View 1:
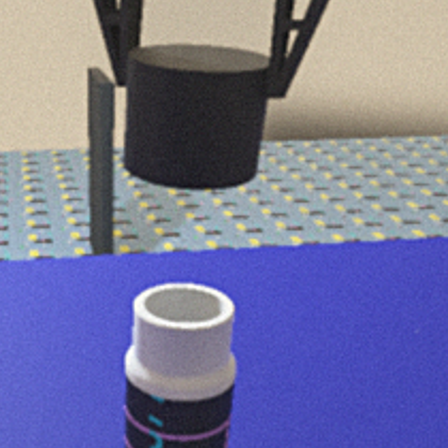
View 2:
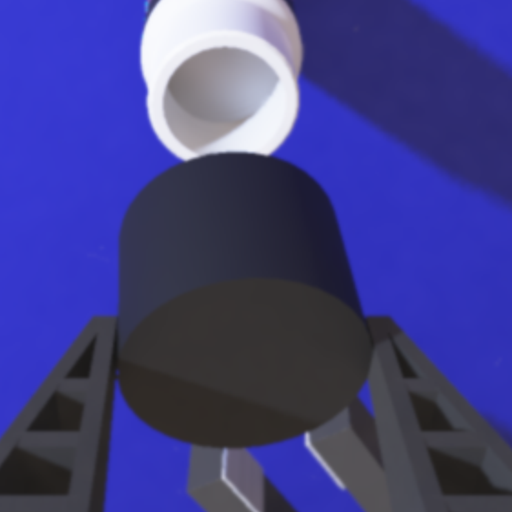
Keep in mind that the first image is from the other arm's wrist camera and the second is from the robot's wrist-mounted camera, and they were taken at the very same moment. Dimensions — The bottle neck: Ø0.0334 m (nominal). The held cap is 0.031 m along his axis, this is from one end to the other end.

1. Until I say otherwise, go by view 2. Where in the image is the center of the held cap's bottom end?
[228, 243]
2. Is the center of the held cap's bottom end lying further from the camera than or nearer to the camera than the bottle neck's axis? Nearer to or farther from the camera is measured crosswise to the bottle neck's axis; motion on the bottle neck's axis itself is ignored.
further
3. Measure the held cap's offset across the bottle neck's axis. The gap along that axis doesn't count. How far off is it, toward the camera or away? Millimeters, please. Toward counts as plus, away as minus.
-2.1 mm
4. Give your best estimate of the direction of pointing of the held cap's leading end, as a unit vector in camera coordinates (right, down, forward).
[-0.06, -0.73, 0.68]
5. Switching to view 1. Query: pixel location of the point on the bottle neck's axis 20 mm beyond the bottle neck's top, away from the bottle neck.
[187, 248]
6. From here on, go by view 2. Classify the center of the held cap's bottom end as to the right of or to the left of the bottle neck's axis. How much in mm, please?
left, 0.3 mm
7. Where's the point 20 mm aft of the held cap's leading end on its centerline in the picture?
[238, 321]
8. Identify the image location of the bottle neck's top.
[223, 105]
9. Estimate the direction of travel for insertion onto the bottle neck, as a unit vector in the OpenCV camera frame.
[0.00, -0.70, 0.72]
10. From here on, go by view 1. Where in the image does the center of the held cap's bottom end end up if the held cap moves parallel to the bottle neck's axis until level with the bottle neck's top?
[181, 306]
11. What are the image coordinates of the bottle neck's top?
[184, 304]
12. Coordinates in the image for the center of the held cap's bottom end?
[189, 167]
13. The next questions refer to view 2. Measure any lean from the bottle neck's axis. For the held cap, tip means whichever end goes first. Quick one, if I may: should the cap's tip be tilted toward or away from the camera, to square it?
Away
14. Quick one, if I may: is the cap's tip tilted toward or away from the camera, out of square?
Toward
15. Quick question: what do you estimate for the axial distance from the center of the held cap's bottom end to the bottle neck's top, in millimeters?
46.9 mm
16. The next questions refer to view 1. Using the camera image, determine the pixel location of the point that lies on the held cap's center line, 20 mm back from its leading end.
[196, 98]
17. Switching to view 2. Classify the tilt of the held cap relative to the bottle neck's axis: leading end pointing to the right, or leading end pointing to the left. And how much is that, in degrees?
left, 3°
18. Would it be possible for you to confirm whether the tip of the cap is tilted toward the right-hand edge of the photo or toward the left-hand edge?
It is tilted toward the left-hand edge.
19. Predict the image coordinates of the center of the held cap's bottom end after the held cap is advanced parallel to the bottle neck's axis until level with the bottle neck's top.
[222, 114]
